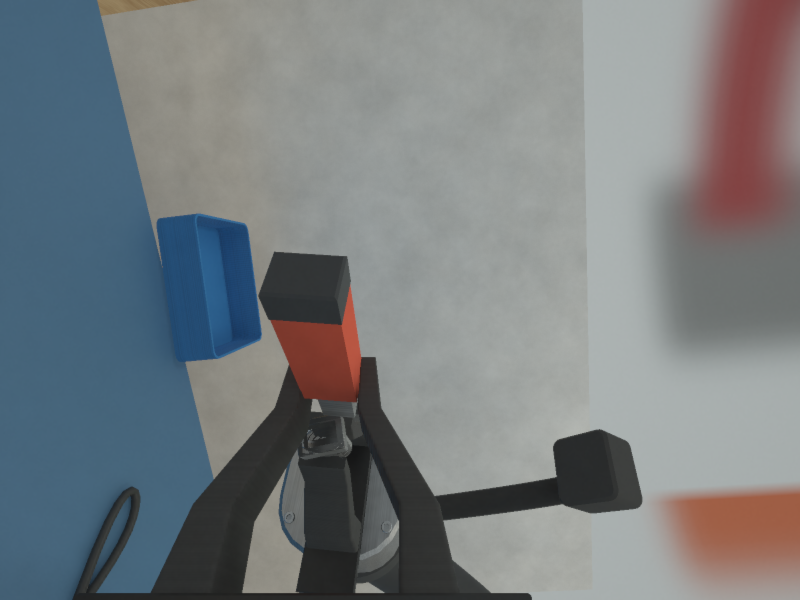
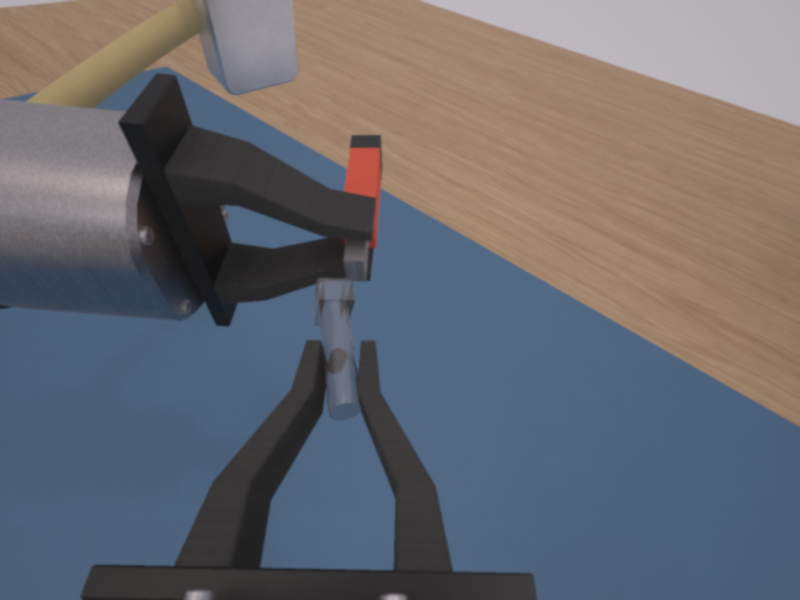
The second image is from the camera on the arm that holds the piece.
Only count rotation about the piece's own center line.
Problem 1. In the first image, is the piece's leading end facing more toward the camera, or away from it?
toward

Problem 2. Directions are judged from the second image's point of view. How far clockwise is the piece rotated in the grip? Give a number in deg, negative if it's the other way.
17

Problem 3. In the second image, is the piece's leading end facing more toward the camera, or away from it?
away
